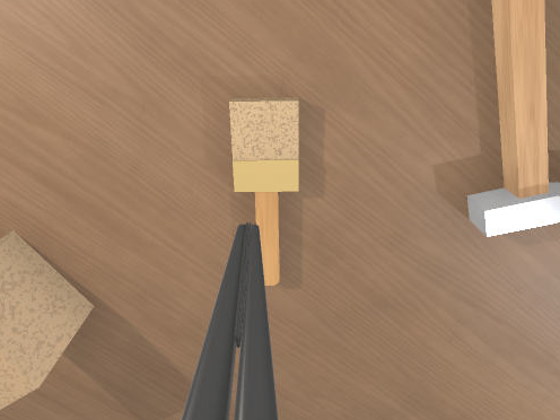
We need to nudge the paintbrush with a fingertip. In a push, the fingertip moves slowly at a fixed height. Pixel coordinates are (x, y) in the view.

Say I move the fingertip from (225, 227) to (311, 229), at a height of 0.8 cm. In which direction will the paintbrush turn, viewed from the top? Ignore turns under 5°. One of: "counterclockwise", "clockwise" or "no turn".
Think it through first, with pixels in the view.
In the view, it goes mostly right.
The center of mass is at (266, 180).
The push's line passes below the center of mass.
Pushing right, below the center of mass, turns it counterclockwise.
Answer: counterclockwise
